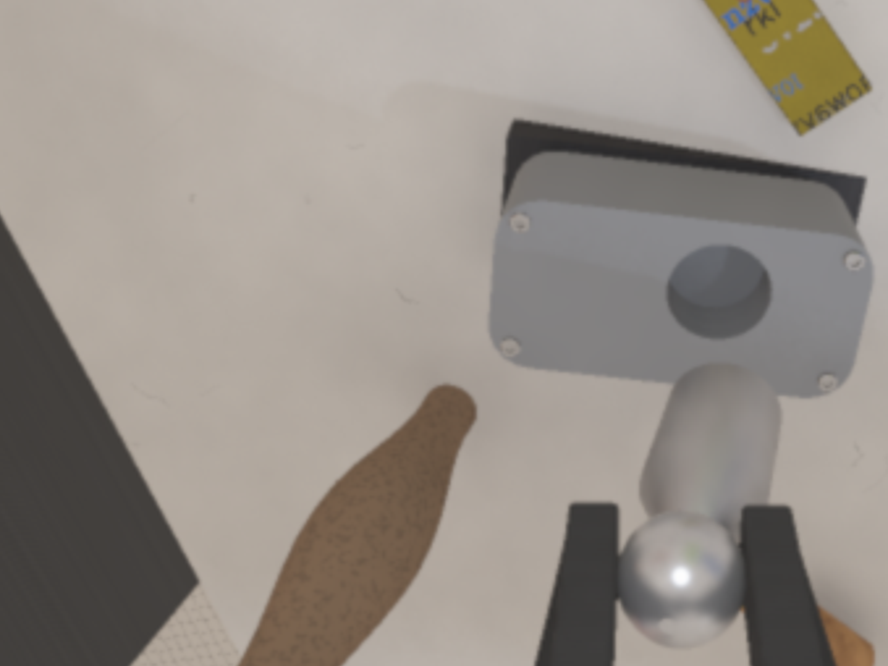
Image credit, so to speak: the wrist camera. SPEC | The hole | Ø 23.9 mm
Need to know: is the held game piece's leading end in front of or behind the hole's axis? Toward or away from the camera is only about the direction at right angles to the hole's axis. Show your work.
Leading end at [724, 411], hole at [719, 293]
Gap along the axis ≈ 27.4 mm
Pushed straight in, it lands at [716, 345]
Its miss has a component of 51.9 px away from the viewer
Scale that way ≈ 3.88 px/mm
Offset = 51.9 / 3.88 = 13.4 mm
Final answer: Behind
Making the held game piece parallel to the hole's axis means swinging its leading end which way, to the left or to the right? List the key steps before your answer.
Leading end at [724, 411]
50 mm back along its center line: [680, 581]
If it were straight, that would be at [745, 585]
The difference has a component of 64.6 px to the left
At about 6.25 px/mm, that's 64.6 / 6.25 = 10.3 mm
Its rear end leans asin(10.3 / 50) = 12° that way, so its leading end points to the right
Final answer: Left
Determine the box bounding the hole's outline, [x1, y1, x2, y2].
[666, 244, 771, 339]
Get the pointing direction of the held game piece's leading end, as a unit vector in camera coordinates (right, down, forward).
[0.22, -0.38, 0.90]
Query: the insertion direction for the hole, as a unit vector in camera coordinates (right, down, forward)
[0.01, -0.38, 0.92]
